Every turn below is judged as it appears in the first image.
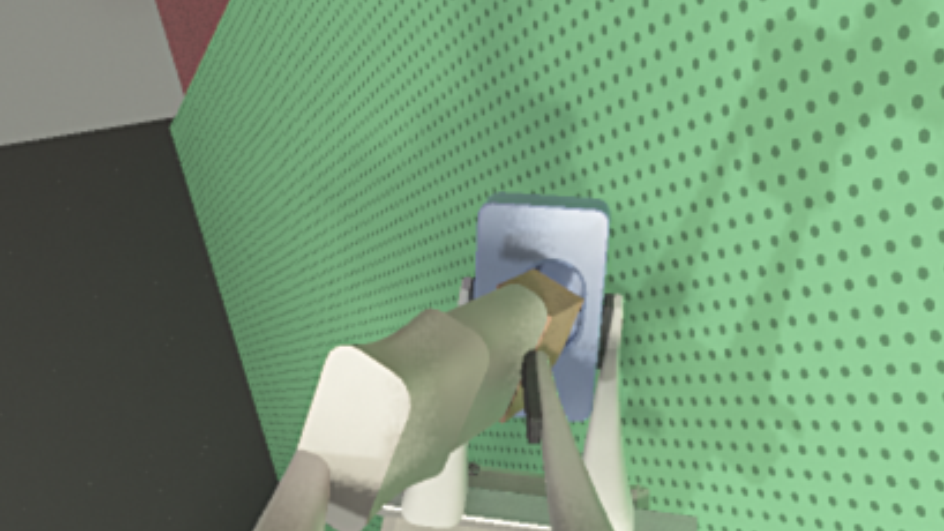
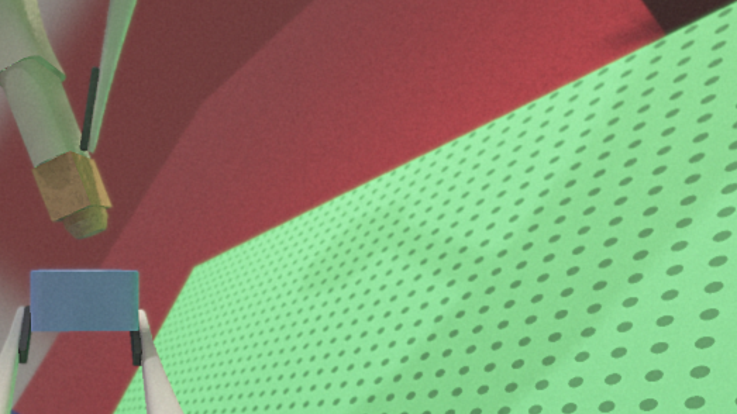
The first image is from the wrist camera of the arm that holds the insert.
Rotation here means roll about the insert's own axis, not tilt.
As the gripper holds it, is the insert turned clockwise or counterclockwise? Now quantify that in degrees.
clockwise, 21°
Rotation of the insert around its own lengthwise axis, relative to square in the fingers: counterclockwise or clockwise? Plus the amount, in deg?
clockwise, 21°
